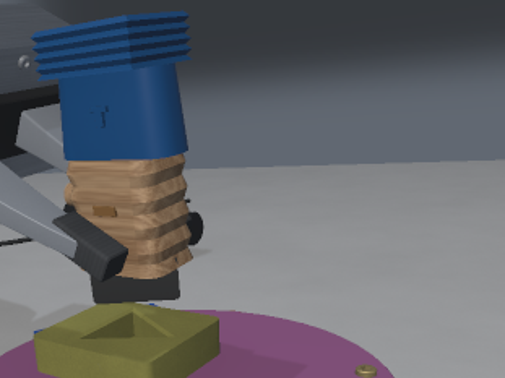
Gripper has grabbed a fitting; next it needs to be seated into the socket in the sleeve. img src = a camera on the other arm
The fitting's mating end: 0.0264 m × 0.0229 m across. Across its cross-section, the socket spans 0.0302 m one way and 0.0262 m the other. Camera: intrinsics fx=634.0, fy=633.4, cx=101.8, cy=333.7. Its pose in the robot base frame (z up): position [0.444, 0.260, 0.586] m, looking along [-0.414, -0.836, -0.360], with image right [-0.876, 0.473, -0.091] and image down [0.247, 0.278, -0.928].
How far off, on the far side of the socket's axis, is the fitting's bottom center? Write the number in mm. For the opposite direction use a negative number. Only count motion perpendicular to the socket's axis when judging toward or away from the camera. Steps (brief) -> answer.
Bottom at (139, 293), socket at (125, 326)
Gap along the axis ≈ 12.4 mm
Pushed straight in, it lands at (142, 330)
Its miss has a component of 4.9 px towards the camera
Scale that way ≈ 1.1 px/mm
Offset = 4.9 / 1.1 = 4.5 mm
So: -4.5
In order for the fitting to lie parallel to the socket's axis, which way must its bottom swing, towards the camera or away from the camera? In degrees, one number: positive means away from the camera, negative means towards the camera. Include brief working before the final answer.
If it were straight, the fitting would be seen about 72° from end-on
It's seen about 70° from end-on
Its back end leans 72 - 70 = 2° towards the camera, so its bottom points away from the camera
So: -2
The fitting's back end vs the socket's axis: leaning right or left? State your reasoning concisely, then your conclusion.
Bottom at (139, 293)
50 mm back along its center line: (120, 127)
If it were straight, that would be at (127, 126)
The difference has a component of 6.5 px left
At about 3.55 px/mm, that's 6.5 / 3.55 = 1.8 mm
Its back end leans asin(1.8 / 50) = 2° that way, so its bottom points right
So: Left
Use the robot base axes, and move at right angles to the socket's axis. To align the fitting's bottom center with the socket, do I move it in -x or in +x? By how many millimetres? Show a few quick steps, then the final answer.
Move right ≈ -5.2 mm, along [-0.87, 0.49, 0.00]
Move away from the camera ≈ 4.4 mm, along [-0.49, -0.87, 0.00]
x: -5.2 × -0.87 + 4.4 × -0.49 = 2.4 mm
So: +x, 2.4 mm
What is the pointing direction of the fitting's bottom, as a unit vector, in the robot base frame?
[-0.05, -0.02, -1.00]
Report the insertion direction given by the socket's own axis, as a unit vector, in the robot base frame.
[0.00, 0.00, -1.00]
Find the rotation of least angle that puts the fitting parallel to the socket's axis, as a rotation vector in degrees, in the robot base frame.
[1, -3, 0]
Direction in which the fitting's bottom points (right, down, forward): [0.13, 0.91, 0.40]
